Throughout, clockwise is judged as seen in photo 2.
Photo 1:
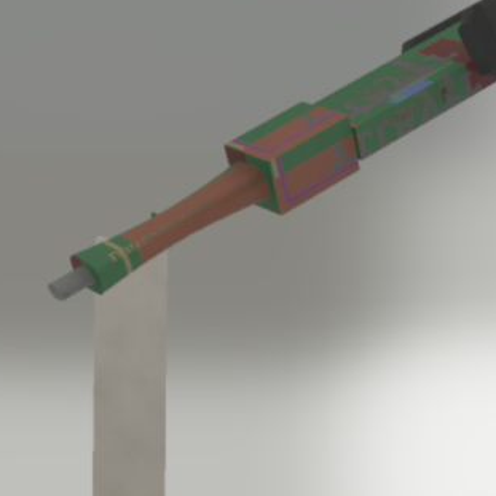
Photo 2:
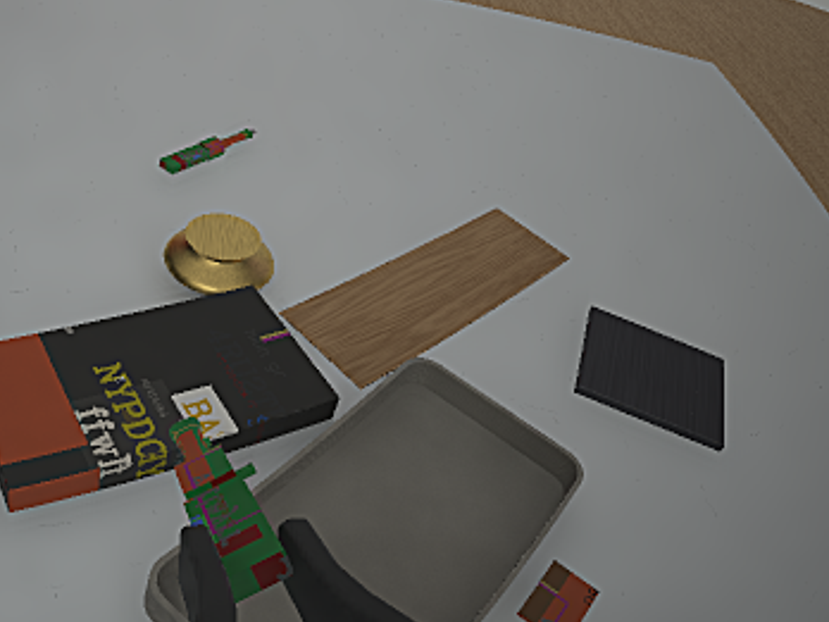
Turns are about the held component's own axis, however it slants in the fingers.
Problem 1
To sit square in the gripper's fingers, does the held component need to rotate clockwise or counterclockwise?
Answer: Clockwise
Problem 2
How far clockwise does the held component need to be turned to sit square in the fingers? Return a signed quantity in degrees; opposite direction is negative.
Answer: +27
